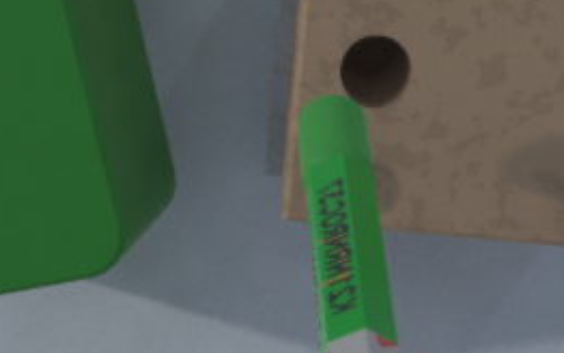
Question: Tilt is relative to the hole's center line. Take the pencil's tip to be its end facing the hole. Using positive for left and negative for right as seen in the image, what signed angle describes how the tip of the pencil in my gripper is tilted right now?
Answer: 3°
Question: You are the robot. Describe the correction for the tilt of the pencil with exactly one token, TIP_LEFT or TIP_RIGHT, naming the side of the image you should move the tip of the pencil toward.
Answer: TIP_RIGHT
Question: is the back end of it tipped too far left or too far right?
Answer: right
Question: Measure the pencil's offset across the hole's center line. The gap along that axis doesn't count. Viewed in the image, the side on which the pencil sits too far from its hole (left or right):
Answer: Left
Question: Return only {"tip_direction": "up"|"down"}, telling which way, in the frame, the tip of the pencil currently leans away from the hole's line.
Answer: {"tip_direction": "up"}
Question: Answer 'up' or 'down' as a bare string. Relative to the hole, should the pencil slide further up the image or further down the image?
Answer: up
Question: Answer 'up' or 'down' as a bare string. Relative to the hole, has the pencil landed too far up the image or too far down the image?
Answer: down
